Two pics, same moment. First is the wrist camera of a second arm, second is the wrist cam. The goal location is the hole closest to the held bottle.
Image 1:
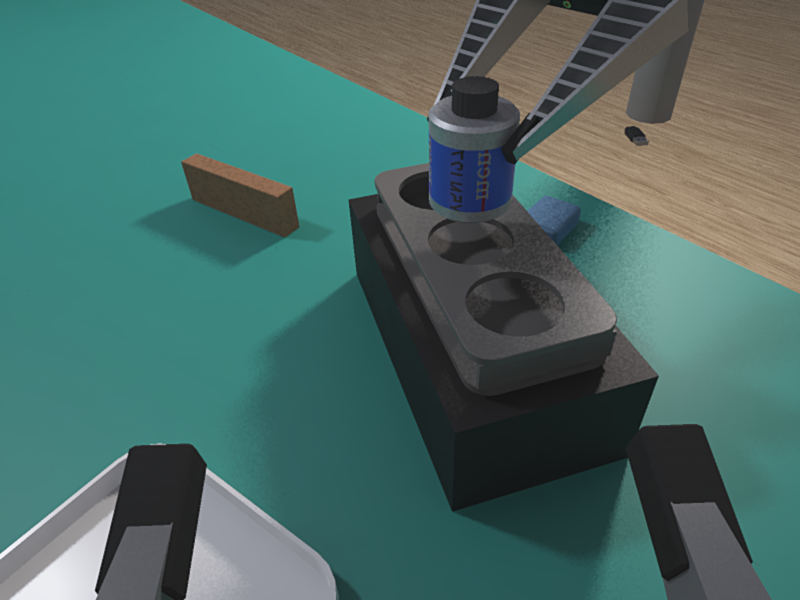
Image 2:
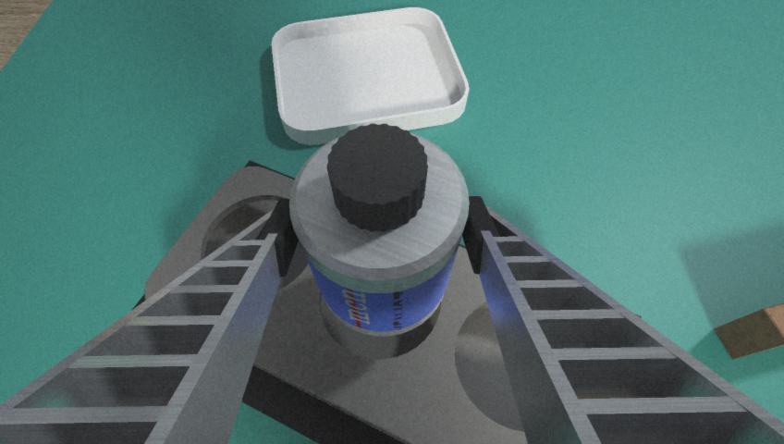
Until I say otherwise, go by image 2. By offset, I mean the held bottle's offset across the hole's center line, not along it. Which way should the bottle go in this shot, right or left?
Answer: It should go left.
